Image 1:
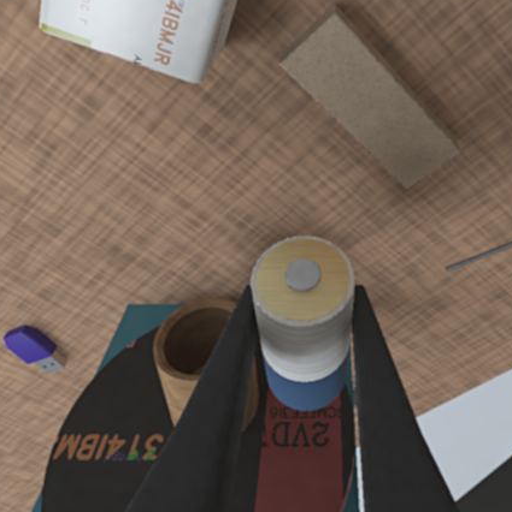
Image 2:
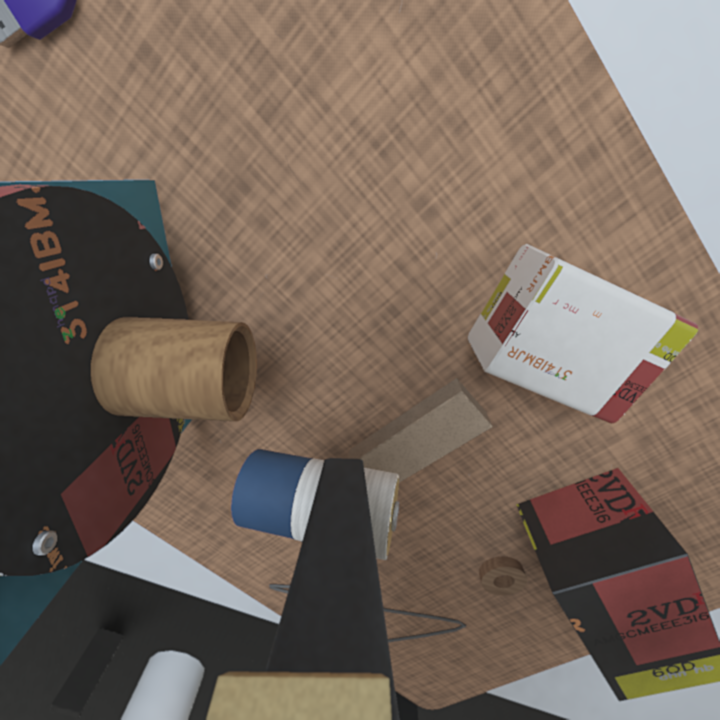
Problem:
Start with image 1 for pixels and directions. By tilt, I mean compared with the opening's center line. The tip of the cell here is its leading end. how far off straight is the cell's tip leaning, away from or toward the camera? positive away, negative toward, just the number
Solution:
+10°
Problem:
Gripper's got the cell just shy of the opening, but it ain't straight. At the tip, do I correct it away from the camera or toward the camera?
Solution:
Toward
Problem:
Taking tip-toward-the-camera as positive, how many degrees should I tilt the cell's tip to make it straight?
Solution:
10 degrees
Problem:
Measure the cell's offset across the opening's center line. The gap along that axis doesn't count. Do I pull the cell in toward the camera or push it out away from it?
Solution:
Push it out away from the camera, 22.9 mm.
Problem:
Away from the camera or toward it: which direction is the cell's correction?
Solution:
Away from the camera.
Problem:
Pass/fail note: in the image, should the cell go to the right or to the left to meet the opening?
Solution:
To the left
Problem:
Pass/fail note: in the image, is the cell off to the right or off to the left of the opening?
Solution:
Off to the right
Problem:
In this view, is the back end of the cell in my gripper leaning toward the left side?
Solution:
Yes
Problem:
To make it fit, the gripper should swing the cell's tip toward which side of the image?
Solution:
Left
